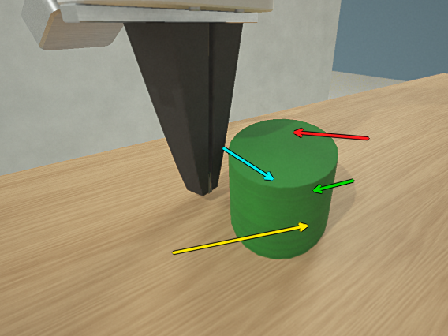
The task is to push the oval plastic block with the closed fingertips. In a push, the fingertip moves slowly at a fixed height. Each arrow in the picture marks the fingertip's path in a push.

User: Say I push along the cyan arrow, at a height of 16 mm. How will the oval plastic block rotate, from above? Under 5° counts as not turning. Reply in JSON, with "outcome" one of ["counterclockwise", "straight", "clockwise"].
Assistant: {"outcome": "straight"}
